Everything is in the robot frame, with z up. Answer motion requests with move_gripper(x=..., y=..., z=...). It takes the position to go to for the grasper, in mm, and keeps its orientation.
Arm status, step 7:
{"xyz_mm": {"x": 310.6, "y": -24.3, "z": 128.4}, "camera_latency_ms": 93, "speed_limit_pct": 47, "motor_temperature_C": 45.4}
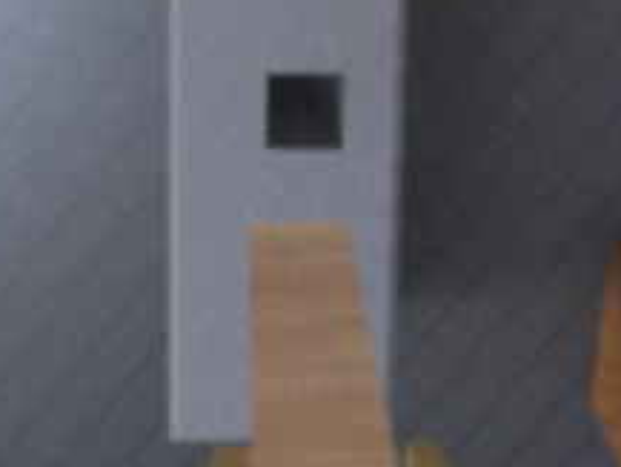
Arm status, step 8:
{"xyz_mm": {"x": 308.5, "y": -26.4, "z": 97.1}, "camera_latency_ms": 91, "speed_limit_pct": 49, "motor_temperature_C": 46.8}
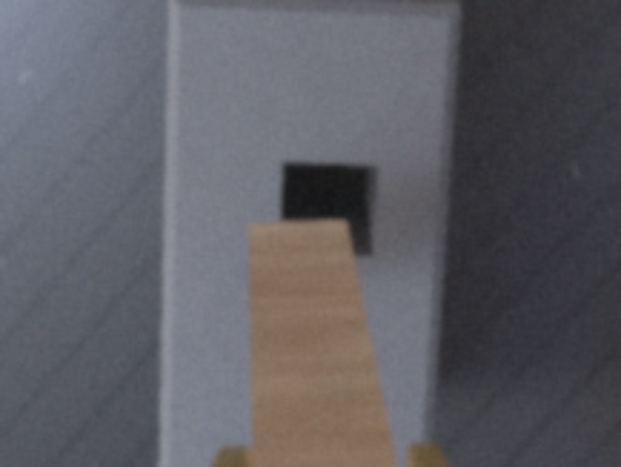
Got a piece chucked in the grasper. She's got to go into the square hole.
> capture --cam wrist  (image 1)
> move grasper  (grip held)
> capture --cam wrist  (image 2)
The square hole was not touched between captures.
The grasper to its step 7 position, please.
move_gripper(x=310.6, y=-24.3, z=128.4)
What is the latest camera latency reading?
91 ms
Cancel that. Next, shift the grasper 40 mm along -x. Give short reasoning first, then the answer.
Now at {"x": 308.5, "y": -26.4, "z": 97.1}
Move by {"x": -40.0, "y": 0.0, "z": 0.0}
x: 308.5 - 40.0 = 268.5
y: -26.4 + 0.0 = -26.4
z: 97.1 + 0.0 = 97.1
=> move_gripper(x=268.5, y=-26.4, z=97.1)
